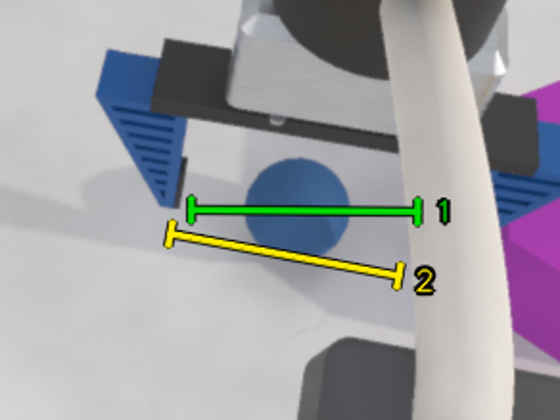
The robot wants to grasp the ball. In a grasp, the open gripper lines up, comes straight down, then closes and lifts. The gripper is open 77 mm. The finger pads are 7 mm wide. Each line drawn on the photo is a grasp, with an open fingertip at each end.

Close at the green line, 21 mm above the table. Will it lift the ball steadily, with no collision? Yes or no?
Yes
